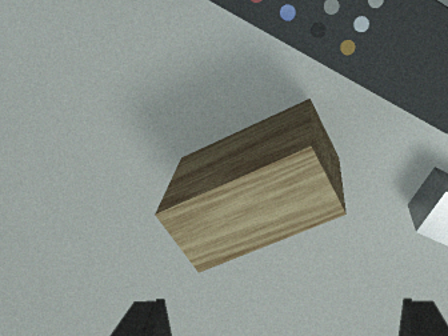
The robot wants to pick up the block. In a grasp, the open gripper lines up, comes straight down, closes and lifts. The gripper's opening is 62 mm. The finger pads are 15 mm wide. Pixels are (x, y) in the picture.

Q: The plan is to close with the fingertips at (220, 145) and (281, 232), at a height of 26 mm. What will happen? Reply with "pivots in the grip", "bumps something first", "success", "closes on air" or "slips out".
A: success
